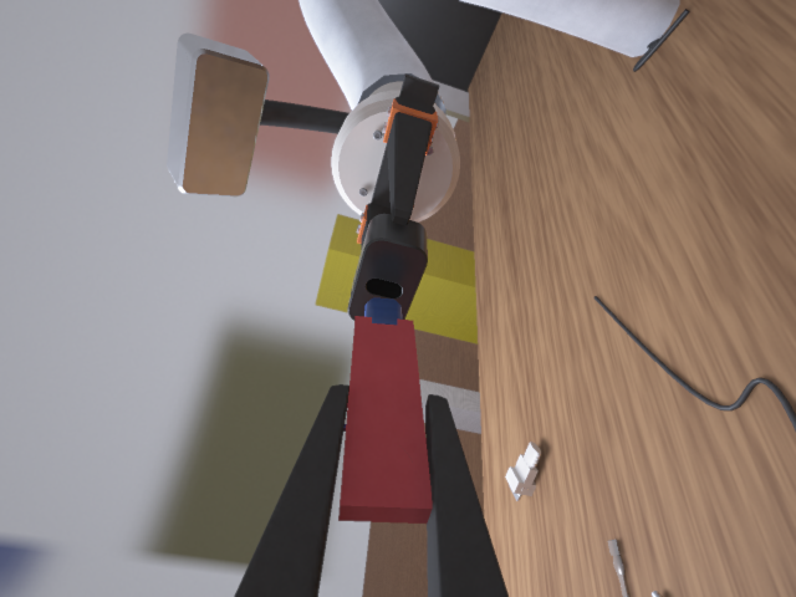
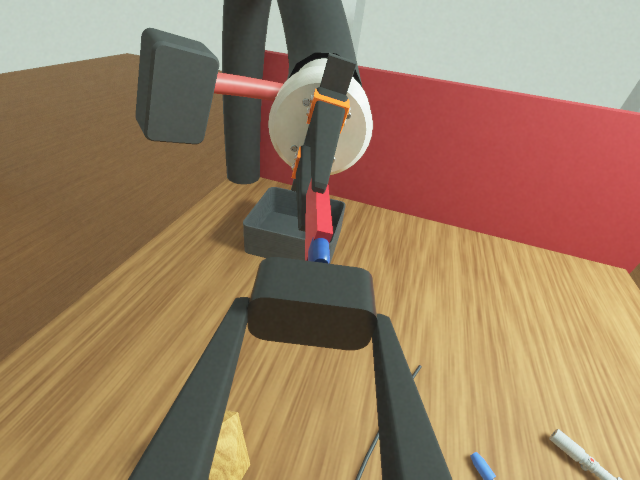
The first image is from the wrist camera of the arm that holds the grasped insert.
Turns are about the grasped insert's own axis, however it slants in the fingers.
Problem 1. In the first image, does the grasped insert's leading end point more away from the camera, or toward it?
Away
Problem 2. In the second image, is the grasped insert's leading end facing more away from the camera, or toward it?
Toward
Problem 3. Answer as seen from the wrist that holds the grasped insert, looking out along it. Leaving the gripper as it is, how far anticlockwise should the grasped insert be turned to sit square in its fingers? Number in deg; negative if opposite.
0
